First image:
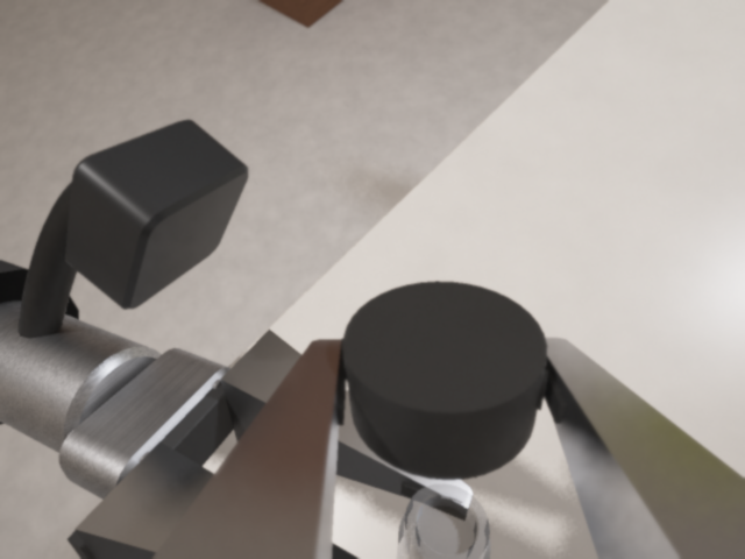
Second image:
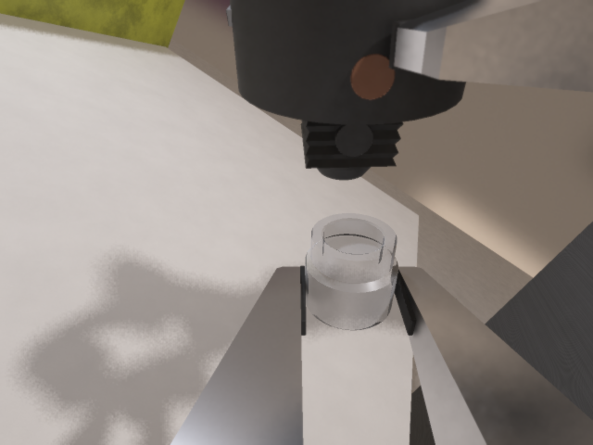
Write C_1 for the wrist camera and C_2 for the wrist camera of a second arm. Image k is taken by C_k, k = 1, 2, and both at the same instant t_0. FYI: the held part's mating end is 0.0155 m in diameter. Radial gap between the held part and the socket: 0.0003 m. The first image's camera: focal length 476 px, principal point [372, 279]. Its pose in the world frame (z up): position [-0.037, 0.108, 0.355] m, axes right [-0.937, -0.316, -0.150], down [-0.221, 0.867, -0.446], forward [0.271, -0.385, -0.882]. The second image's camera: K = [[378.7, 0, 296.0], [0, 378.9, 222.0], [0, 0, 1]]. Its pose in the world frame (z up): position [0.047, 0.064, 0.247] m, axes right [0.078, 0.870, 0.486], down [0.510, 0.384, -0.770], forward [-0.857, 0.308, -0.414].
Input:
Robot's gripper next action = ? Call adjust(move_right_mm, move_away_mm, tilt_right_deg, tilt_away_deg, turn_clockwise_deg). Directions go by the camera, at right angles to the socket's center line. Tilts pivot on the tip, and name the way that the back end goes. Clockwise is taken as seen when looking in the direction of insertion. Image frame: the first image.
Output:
adjust(4.7, -6.0, 4, -1, 0)
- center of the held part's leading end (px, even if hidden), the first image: [439, 450]
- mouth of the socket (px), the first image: [446, 522]
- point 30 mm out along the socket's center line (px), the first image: [459, 454]
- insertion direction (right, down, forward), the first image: [0.00, 0.82, 0.58]
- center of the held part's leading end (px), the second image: [341, 168]
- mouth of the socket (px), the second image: [353, 234]
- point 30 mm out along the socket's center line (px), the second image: [364, 123]
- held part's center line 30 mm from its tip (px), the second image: [352, 16]
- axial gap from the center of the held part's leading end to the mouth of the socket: 21.6 mm
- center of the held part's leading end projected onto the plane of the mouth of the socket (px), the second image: [336, 247]
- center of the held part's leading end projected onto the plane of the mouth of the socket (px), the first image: [433, 497]
